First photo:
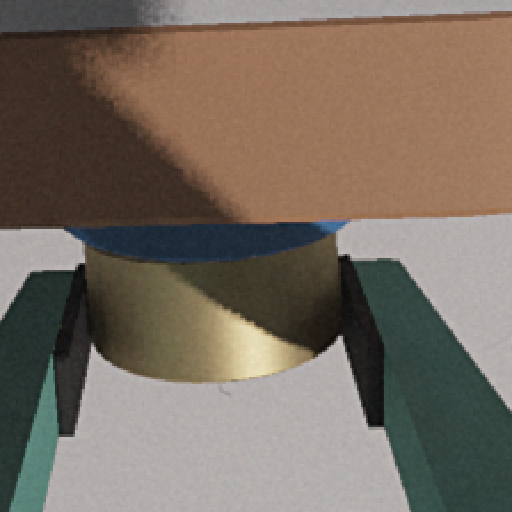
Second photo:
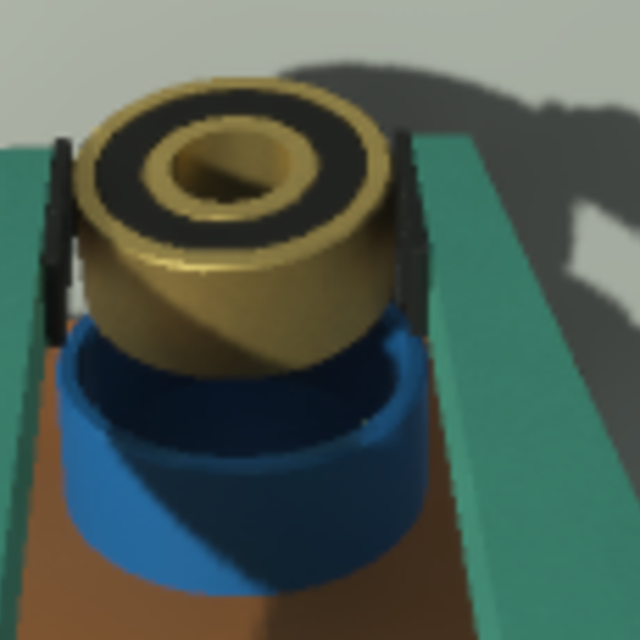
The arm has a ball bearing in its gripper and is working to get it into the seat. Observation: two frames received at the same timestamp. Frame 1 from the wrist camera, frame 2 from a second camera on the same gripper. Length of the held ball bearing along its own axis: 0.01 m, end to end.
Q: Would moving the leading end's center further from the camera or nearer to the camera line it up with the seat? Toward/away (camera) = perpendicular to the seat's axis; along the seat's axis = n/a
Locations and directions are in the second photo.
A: nearer
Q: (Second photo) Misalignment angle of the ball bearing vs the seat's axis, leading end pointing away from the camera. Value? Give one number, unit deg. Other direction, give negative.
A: 7
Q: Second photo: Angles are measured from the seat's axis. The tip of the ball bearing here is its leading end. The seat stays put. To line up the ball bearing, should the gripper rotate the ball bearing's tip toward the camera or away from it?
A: Rotate the tip 7° toward the camera.
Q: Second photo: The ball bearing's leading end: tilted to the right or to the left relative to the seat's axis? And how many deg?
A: right, 2 degrees
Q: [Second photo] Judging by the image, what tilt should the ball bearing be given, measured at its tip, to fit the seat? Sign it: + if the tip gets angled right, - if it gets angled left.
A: -2°
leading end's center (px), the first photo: (207, 223)
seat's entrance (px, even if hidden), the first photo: (206, 194)
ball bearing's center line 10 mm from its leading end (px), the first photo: (216, 325)
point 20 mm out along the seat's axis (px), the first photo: (215, 395)
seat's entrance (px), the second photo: (241, 356)
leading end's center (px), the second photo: (239, 273)
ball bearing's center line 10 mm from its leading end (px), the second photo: (231, 169)
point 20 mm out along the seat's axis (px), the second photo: (235, 124)
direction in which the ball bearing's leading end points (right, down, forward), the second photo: [0.06, 0.83, 0.56]
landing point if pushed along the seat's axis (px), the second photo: (240, 324)
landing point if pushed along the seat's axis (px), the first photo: (205, 176)
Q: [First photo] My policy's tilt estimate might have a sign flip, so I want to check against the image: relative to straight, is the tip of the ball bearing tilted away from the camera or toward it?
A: The tip is tilted away from the camera.
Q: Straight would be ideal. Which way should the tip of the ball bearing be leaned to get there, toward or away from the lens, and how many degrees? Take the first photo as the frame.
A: Toward the lens, 7°
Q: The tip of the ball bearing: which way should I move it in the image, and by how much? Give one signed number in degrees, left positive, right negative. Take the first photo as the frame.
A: -2°
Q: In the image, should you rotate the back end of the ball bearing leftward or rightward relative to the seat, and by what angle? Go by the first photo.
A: Leftward, 2°
